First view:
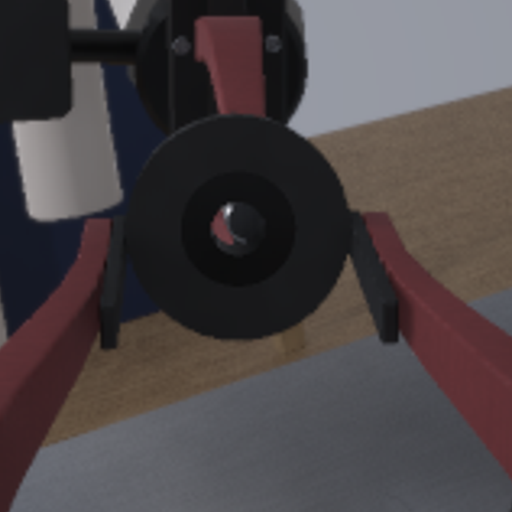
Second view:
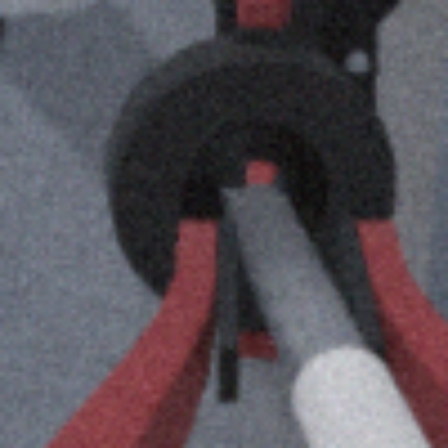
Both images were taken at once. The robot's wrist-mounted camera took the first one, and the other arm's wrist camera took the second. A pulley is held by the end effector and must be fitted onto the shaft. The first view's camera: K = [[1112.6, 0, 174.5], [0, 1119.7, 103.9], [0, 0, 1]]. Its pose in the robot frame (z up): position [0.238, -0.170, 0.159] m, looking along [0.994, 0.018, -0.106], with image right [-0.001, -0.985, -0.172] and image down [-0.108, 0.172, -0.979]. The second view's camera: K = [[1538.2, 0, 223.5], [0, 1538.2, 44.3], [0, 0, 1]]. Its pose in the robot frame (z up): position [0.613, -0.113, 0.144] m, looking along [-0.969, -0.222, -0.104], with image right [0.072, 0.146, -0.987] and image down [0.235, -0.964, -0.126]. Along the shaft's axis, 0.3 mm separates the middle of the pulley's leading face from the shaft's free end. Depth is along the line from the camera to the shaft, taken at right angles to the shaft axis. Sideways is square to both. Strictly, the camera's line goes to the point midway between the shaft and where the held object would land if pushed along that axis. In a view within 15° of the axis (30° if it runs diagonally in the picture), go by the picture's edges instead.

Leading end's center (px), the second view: (256, 194)

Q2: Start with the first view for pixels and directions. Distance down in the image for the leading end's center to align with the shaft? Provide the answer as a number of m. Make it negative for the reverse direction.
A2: 0.0001
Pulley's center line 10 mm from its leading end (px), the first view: (238, 228)
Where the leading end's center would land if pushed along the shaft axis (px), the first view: (235, 219)
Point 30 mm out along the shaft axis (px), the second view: (223, 141)
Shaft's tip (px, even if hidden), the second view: (257, 213)
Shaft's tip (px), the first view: (249, 219)
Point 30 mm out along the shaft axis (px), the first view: (260, 248)
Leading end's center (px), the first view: (235, 219)
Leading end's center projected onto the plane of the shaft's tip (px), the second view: (256, 195)
